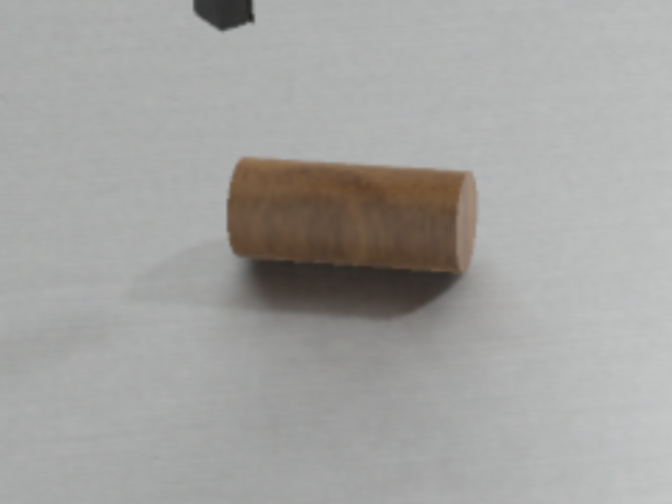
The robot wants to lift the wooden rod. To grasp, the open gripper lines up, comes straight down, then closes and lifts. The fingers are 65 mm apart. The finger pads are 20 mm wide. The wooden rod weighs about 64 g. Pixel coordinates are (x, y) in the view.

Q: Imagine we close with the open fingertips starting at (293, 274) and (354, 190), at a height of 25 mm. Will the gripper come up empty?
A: Yes.
